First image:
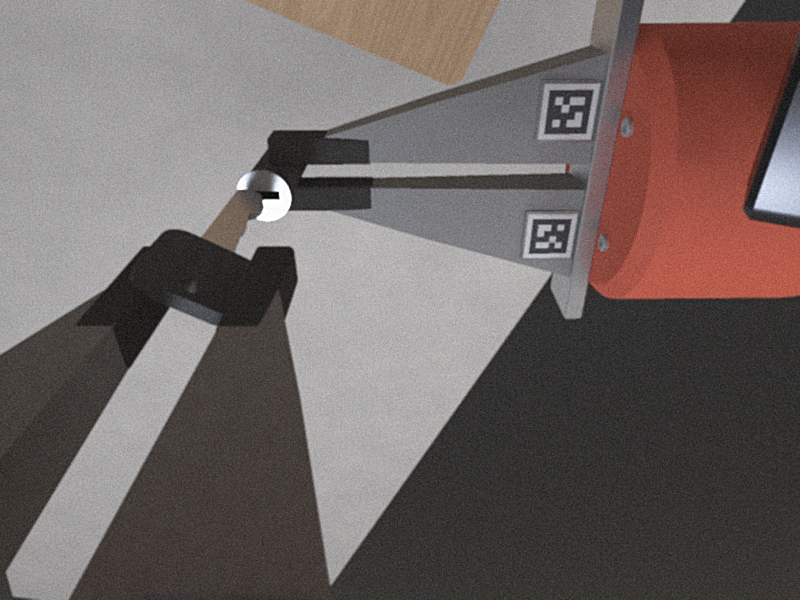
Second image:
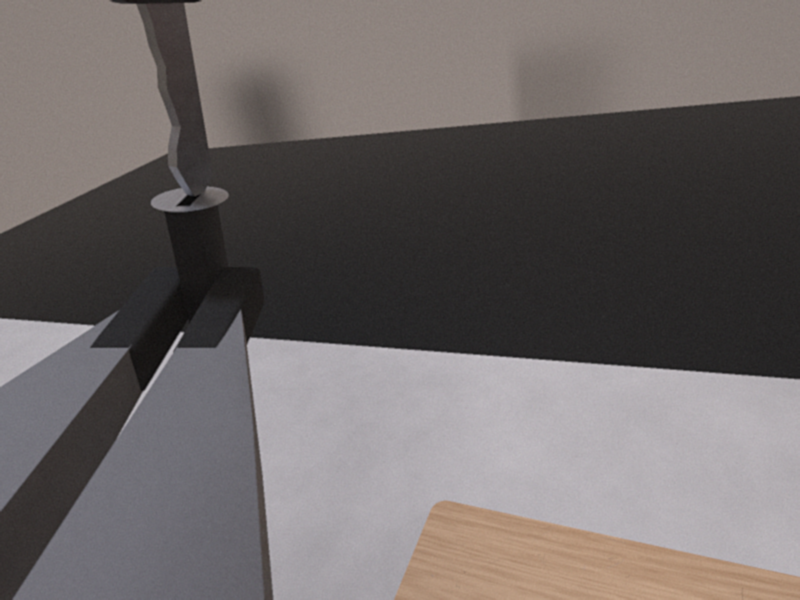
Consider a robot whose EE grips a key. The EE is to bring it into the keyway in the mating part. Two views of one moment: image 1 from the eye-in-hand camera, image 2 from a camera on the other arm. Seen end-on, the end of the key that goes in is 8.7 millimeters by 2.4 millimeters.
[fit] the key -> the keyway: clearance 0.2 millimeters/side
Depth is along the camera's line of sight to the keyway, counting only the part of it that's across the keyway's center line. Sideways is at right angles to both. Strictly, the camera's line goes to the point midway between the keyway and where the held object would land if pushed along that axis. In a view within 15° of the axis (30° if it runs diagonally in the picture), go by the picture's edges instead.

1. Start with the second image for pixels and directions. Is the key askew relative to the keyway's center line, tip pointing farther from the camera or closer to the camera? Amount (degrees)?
0.6 degrees closer

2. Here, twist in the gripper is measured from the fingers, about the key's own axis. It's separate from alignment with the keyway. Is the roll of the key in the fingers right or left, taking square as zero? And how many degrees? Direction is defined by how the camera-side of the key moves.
28.7 degrees left

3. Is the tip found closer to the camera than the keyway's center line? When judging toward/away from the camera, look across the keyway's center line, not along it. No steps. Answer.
no

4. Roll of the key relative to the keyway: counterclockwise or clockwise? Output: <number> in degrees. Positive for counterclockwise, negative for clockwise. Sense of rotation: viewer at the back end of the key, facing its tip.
-28.7

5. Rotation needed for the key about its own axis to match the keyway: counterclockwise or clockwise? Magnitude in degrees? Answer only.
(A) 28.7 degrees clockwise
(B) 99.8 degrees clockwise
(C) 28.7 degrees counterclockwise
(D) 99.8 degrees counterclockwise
C
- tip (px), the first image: [254, 195]
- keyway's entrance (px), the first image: [264, 195]
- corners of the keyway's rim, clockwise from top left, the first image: [246, 191], [279, 191], [280, 200], [248, 200]
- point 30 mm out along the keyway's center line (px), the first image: [234, 243]
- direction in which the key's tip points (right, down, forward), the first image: [0.03, -0.53, 0.85]
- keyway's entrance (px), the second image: [190, 198]
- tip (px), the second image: [195, 193]
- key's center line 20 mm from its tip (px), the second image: [175, 89]
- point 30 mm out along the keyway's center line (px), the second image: [157, 31]
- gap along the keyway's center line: 0.2 mm
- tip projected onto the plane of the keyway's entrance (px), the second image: [195, 194]
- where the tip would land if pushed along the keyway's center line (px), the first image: [254, 195]

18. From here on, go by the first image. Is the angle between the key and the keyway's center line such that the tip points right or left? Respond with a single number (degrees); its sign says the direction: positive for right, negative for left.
0.6
